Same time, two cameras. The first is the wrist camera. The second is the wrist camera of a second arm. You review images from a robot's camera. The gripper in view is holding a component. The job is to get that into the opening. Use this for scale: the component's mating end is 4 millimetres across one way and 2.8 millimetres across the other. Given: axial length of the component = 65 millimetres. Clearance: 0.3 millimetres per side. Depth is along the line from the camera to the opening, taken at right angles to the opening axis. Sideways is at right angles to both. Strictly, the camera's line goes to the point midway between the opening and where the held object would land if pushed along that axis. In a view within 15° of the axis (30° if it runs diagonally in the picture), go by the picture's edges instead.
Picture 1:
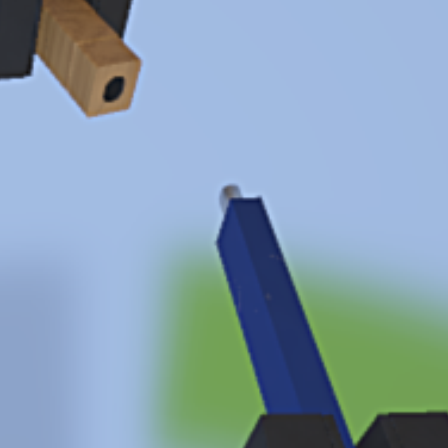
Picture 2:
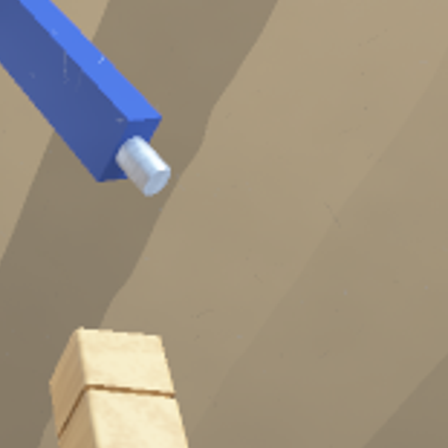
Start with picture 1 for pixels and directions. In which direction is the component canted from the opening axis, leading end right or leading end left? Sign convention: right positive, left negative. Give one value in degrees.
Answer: +16
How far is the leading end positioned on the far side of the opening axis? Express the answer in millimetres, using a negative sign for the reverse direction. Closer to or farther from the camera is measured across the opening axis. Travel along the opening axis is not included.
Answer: +8.8
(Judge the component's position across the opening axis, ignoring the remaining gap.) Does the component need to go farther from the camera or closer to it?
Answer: Closer to the camera, by 8.8 mm.
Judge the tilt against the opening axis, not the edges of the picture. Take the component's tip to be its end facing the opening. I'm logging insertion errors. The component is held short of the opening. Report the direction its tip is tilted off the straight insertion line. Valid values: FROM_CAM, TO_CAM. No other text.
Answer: FROM_CAM
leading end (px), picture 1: (228, 193)
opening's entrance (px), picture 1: (114, 89)
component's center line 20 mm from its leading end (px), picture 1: (263, 297)
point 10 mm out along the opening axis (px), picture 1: (147, 126)
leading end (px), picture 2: (157, 182)
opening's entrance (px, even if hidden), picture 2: (102, 361)
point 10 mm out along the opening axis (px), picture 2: (88, 287)
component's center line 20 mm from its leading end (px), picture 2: (65, 78)
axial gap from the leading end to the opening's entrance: 22.6 mm
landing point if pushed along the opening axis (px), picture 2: (203, 339)
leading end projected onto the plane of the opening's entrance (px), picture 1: (148, 106)
